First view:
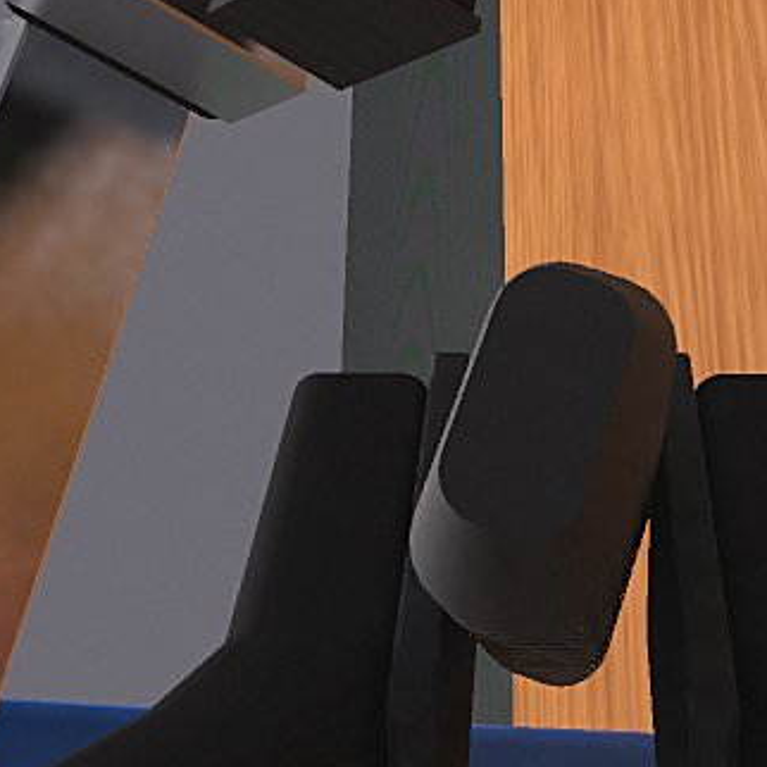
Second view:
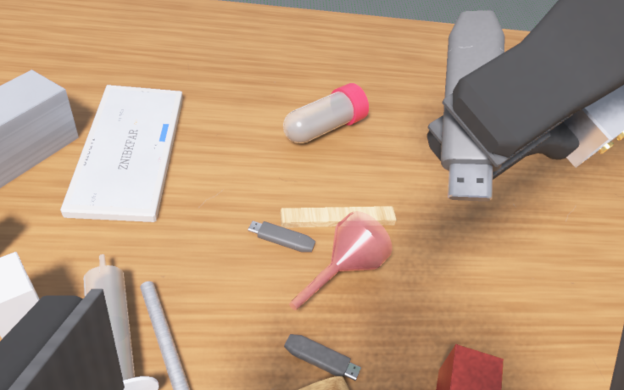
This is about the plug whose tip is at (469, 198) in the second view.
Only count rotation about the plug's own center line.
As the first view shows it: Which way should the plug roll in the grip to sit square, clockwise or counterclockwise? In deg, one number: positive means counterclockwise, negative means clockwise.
19

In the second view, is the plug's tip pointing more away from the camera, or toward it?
toward

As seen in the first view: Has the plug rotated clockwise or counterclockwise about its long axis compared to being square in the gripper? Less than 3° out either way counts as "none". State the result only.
clockwise
